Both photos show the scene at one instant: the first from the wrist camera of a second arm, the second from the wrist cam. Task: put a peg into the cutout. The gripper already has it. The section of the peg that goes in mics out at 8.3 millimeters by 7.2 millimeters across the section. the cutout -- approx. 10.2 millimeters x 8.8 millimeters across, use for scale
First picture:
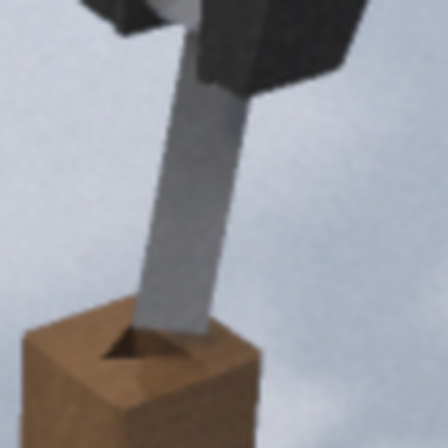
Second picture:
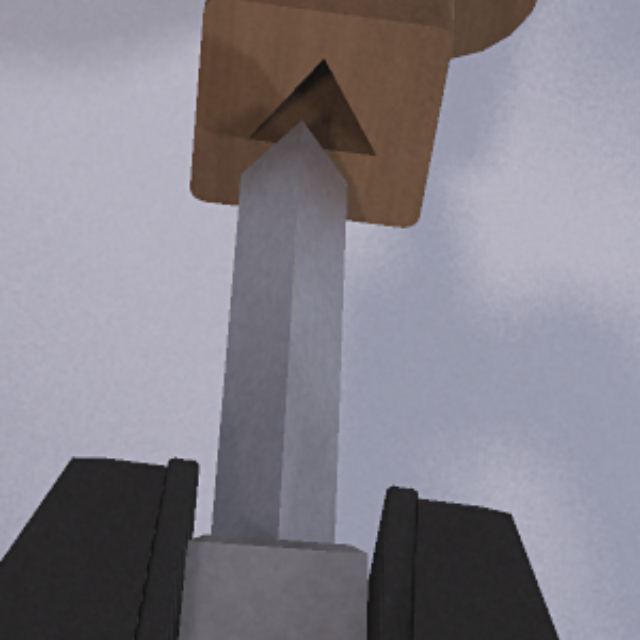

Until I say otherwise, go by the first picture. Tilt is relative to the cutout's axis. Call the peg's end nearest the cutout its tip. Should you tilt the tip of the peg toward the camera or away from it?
away

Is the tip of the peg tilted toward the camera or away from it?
toward

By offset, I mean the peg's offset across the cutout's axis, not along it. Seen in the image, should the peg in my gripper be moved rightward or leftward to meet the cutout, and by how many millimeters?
Leftward, 2.3 mm

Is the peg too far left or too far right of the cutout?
right

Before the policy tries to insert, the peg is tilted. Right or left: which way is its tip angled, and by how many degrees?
Left, 7 degrees

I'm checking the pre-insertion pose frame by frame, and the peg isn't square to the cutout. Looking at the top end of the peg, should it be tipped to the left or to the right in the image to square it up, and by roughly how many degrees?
To the left, about 7°
